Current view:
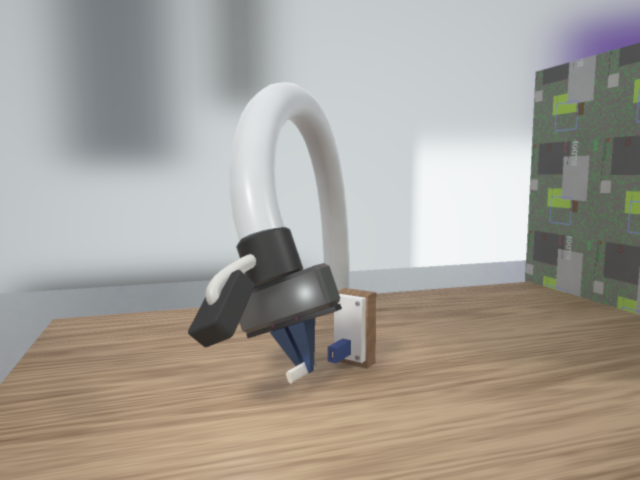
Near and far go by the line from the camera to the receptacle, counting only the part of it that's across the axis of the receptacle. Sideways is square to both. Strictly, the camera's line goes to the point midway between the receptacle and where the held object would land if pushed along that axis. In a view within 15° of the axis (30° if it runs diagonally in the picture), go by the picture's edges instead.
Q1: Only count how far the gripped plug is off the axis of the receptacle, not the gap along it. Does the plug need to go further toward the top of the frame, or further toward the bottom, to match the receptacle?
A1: Further toward the bottom
